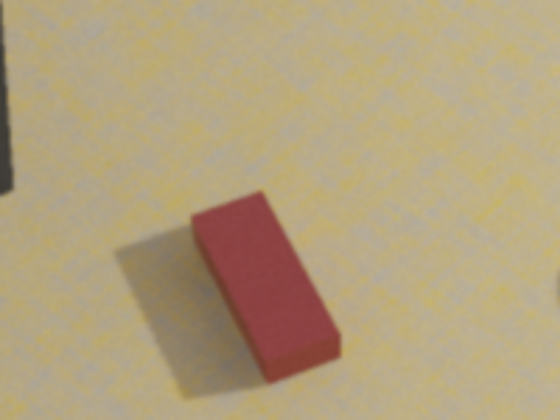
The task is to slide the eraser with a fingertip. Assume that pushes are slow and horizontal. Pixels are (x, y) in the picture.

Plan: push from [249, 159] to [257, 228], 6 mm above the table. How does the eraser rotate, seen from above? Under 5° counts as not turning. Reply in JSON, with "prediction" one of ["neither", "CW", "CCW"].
{"prediction": "neither"}
